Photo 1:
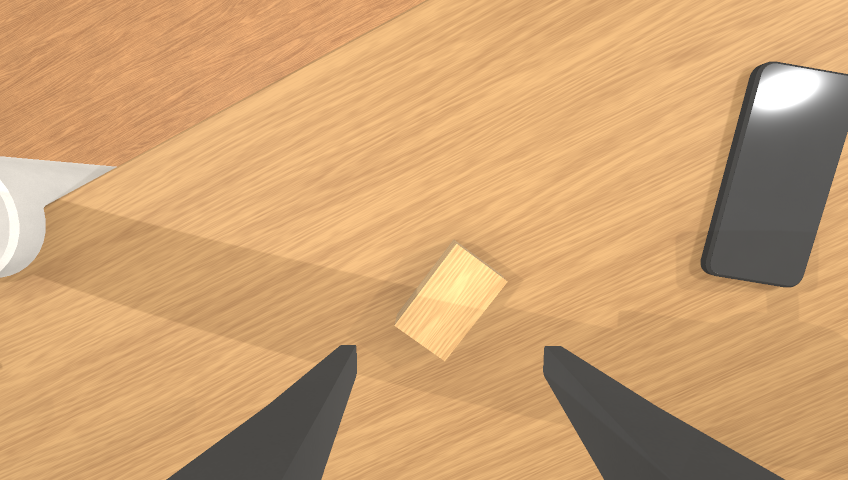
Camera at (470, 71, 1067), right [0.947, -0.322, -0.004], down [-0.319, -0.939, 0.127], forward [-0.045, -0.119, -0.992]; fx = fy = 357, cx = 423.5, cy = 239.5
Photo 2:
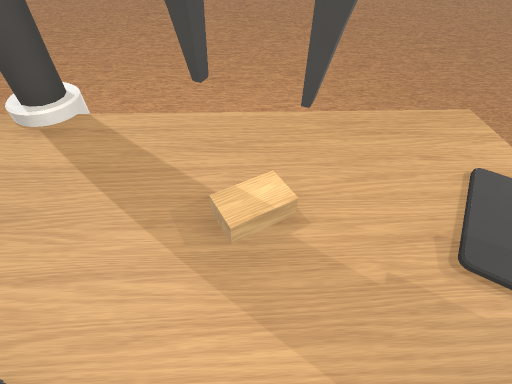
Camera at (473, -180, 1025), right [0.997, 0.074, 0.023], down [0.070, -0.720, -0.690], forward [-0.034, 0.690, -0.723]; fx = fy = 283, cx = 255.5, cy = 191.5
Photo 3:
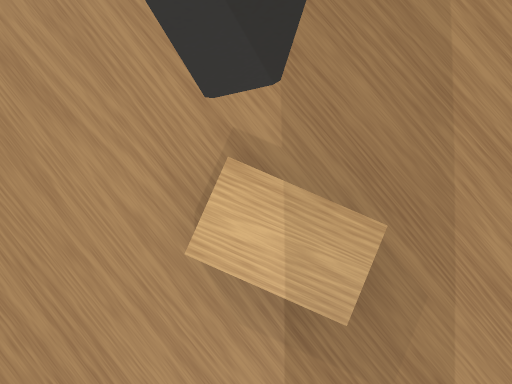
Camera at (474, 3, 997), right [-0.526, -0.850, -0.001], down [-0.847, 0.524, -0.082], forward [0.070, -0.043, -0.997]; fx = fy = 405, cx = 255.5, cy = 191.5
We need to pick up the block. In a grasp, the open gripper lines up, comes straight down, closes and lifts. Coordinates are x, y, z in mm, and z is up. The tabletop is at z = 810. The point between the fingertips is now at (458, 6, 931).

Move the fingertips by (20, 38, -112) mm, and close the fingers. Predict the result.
The fingers miss it, and close on air.

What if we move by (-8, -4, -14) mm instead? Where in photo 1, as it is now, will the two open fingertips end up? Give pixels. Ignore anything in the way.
(349, 358) and (519, 358)

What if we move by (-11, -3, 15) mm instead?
(321, 394) and (529, 395)

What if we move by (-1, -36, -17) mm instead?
(387, 412) and (550, 413)

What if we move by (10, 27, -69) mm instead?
(379, 258) and (507, 258)
